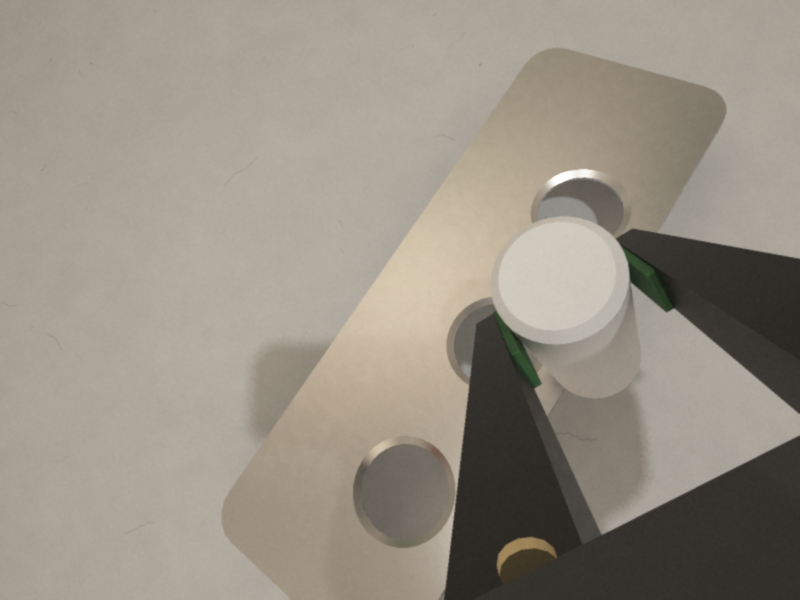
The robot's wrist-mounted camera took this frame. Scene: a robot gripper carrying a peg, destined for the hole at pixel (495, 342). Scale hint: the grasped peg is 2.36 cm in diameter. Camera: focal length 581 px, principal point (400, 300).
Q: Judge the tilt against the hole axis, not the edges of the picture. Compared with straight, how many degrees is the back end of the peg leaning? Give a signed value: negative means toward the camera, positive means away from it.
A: -4°
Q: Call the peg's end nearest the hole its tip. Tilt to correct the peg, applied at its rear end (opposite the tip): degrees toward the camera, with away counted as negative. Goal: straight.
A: -4°
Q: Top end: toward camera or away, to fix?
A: away
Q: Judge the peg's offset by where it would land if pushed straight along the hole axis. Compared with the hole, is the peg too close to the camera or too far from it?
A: Too close
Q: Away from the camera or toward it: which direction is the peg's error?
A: Toward the camera.
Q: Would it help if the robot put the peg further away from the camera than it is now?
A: Yes
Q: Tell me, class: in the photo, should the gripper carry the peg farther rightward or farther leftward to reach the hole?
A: It should carry it farther leftward.
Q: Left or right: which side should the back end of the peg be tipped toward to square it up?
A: Right
